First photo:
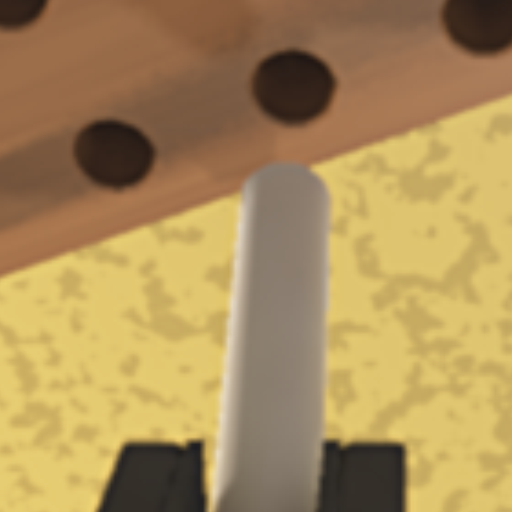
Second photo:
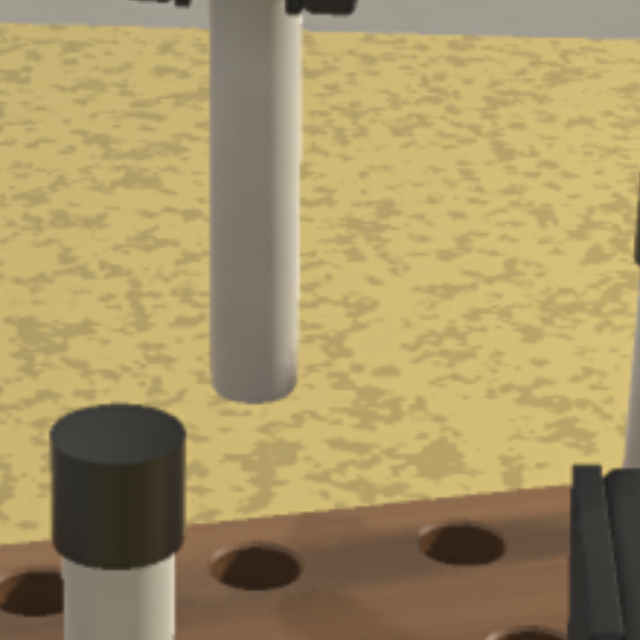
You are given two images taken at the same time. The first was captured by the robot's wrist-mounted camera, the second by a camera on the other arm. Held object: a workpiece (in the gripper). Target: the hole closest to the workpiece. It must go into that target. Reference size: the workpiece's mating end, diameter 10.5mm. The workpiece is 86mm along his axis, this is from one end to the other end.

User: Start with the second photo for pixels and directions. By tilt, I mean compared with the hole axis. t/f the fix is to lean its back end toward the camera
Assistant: true

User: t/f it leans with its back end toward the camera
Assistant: false

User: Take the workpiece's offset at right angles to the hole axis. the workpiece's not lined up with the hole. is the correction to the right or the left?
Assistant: to the right
